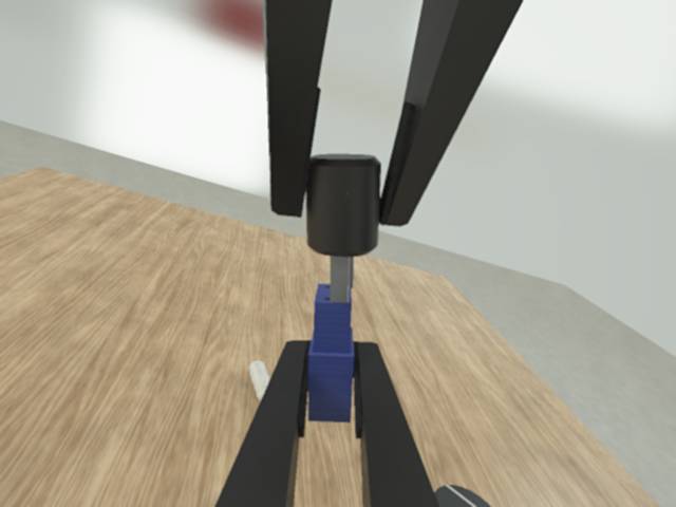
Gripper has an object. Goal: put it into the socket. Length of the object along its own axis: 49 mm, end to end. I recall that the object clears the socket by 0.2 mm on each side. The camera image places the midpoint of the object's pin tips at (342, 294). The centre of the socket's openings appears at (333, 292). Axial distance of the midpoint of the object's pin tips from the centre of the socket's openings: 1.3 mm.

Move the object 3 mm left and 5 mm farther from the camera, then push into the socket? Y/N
No. Swing the object's back end 5° farther from the camera, pivoting on its tip. Twist it 9° counterclockwise, as seen from its back end. Then make that move, and guide it straight in.

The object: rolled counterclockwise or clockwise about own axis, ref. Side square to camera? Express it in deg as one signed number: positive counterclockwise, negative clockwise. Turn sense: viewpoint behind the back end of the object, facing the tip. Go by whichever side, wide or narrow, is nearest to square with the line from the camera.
-9

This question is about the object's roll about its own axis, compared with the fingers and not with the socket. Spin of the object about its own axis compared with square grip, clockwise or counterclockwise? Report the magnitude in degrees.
clockwise, 22°

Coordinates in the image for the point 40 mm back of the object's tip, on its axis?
(343, 184)

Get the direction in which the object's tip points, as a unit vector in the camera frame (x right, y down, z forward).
[-0.01, 0.95, 0.32]

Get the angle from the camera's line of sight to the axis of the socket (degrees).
70°

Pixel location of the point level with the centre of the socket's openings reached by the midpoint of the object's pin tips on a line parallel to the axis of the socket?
(342, 297)

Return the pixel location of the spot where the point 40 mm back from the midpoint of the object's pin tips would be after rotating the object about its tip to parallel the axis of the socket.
(346, 183)

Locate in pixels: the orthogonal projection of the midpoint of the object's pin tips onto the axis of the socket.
(333, 289)
